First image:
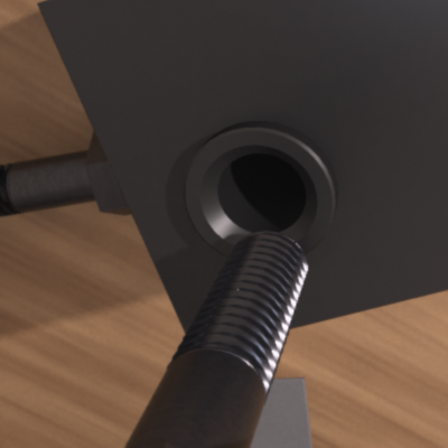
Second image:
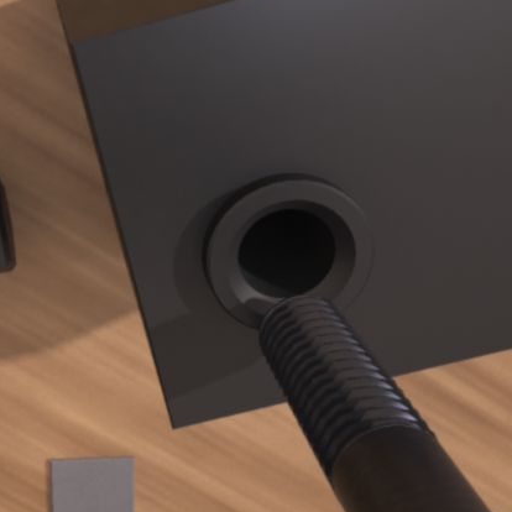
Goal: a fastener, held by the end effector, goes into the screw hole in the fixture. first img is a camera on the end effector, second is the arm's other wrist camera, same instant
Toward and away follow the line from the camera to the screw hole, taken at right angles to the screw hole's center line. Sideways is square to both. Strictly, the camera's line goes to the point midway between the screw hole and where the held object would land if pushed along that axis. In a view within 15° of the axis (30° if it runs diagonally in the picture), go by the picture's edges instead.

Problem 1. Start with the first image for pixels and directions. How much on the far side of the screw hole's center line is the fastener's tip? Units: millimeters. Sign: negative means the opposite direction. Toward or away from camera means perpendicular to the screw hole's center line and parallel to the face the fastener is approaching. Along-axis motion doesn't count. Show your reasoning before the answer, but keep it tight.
The first image: tip at [269, 264], screw hole at [258, 200]
The second image: tip at [300, 331], screw hole at [291, 260]
Let g be the gap along the axis, d the offset away from the first image's camera, and s the offset to the right in the first image
s ≈ 5.5 mm
In the first image it looks 7.6 mm out along the axis: 0.46 g + 0.89 d - 0.04 s = 7.6
In the second image it looks -4.4 mm across the axis (right is positive): -0.9 d + 0.43 s = -4.4
Solving: g = 2.5 mm, d = 7.5 mm
Final answer: 7.5
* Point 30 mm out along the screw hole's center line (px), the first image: [197, 311]
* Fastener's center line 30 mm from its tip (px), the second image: [392, 477]
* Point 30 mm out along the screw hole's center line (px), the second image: [379, 383]
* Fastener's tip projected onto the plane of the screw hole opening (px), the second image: [295, 322]
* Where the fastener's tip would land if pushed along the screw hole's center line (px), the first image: [273, 256]
